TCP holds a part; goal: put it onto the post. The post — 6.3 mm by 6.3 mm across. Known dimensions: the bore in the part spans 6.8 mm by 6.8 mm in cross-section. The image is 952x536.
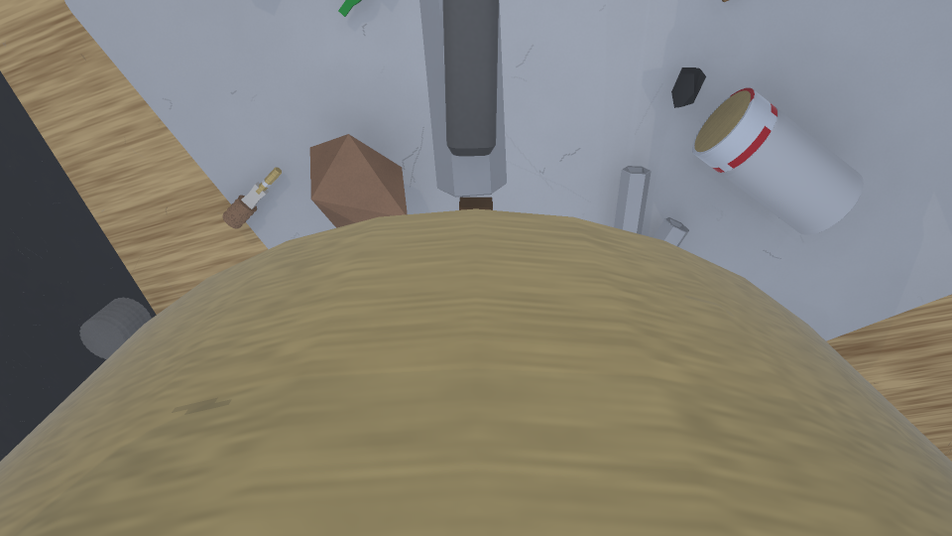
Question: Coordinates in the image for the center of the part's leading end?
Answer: [472, 186]
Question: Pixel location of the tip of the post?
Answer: [475, 202]
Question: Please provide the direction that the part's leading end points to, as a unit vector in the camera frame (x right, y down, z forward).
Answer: [0.06, 0.90, 0.43]
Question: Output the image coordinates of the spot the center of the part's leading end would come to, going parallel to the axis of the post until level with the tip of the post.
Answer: [472, 200]
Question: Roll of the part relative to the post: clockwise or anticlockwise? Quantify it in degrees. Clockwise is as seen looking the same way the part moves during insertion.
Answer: anticlockwise, 2°
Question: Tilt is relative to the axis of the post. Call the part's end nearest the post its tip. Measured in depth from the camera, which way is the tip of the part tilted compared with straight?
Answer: Toward the camera
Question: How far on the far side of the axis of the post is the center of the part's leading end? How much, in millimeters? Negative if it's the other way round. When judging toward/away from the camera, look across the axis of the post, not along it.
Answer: 1.5
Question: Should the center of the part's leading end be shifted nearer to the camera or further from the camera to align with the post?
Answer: nearer
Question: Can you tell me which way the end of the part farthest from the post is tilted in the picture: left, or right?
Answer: Left
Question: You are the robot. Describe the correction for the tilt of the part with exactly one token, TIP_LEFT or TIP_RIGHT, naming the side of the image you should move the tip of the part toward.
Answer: TIP_LEFT
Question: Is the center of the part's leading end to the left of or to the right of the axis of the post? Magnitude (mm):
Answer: left, 0.7 mm
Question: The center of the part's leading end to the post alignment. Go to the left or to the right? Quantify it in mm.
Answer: right, 0.7 mm
